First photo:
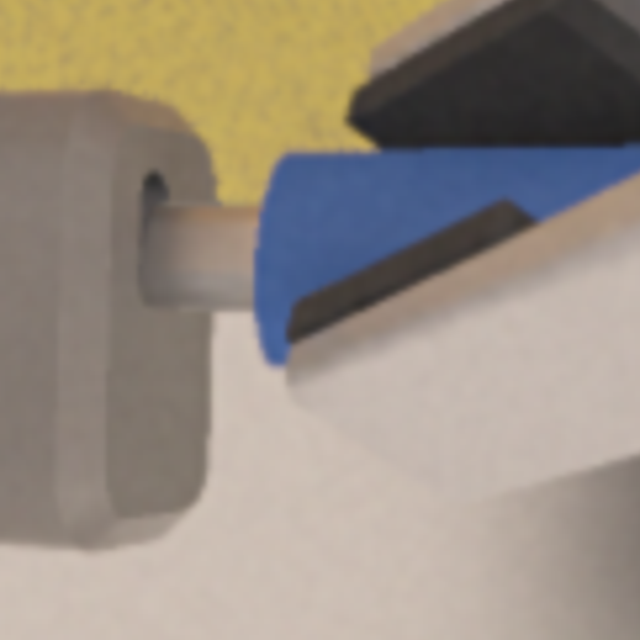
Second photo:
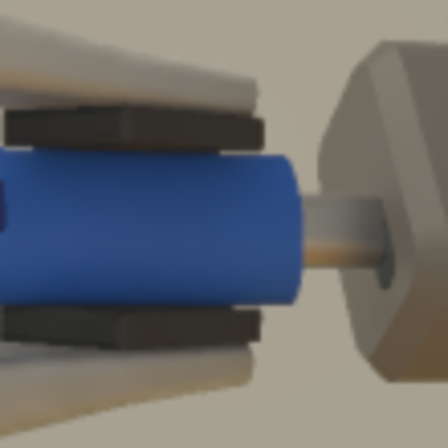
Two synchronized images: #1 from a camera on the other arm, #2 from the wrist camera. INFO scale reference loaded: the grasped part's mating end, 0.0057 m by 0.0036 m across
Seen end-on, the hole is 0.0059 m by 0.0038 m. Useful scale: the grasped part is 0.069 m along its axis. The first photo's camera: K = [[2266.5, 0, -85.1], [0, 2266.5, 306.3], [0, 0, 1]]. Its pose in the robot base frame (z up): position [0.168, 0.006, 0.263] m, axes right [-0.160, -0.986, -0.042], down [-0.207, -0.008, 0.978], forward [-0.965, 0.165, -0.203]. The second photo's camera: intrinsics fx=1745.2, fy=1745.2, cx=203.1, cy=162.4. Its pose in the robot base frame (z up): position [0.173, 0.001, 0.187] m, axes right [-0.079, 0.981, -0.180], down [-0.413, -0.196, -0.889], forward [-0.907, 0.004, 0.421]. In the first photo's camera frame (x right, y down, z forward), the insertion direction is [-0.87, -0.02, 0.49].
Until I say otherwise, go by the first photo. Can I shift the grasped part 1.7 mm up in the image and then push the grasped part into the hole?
Not yet. Turn the grasped part 16 degrees counterclockwise, as seen from its rear end. Then make that move, and slide it straight in.
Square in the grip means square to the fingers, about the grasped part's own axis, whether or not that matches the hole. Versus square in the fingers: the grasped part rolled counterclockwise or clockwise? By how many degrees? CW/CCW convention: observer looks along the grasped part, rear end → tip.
Counterclockwise, 20 degrees
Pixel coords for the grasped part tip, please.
[153, 257]
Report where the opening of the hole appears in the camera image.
[154, 225]
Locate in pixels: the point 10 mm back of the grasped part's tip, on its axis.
[334, 259]
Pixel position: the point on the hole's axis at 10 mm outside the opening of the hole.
[335, 226]
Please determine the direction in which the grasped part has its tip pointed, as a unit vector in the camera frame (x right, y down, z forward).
[-0.87, -0.02, 0.49]
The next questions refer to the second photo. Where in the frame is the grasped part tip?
[377, 231]
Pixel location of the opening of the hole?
[382, 252]
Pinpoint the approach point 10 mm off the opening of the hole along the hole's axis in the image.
[253, 250]
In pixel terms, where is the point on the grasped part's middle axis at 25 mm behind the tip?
[47, 226]
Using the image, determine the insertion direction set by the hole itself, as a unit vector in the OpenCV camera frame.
[0.96, 0.03, 0.27]
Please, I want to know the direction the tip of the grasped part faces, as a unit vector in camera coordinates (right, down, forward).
[0.96, 0.03, 0.27]
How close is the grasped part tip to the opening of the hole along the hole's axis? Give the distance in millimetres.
0.1 mm
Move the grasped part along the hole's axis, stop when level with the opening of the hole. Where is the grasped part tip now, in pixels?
[378, 231]
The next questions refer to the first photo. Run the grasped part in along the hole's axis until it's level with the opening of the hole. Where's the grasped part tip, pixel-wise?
[151, 257]
